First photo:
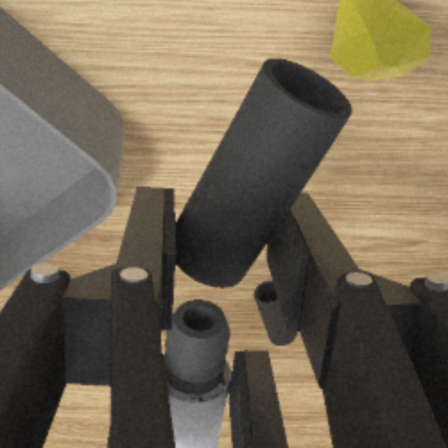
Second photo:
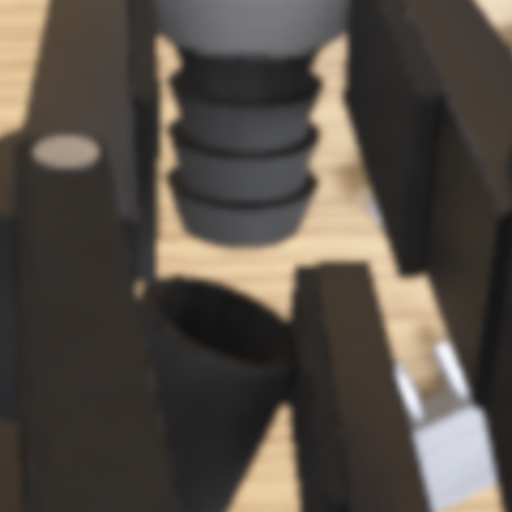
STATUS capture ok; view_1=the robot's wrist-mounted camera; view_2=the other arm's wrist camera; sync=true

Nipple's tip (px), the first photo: (199, 318)
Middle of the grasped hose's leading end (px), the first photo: (206, 256)
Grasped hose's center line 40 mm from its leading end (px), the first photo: (285, 125)
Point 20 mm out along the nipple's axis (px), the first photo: (206, 262)
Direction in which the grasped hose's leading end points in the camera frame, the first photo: [-0.39, 0.78, 0.49]
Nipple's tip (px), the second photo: (240, 224)
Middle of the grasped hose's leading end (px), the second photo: (225, 321)
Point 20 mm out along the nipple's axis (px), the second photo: (233, 384)
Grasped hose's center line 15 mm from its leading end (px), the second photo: (176, 423)
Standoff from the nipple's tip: 15.4 mm
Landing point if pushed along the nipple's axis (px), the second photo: (230, 200)
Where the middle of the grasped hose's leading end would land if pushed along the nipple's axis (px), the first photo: (201, 298)
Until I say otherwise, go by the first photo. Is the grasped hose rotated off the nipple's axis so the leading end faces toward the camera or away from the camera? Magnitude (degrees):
Toward, 3.8°
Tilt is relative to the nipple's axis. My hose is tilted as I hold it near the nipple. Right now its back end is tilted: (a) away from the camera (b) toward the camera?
a
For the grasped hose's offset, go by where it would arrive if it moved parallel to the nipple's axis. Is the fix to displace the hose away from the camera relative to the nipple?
No
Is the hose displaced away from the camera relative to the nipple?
Yes
